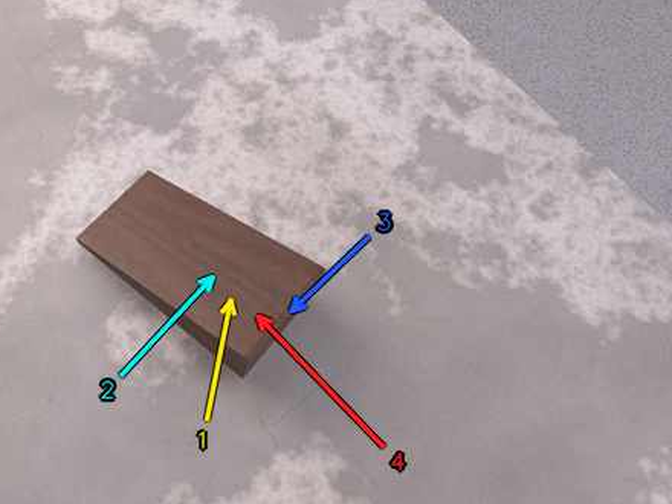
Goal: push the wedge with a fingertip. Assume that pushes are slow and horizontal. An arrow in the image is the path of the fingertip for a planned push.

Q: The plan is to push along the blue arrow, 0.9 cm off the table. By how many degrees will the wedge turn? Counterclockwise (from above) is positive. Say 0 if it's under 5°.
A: -17
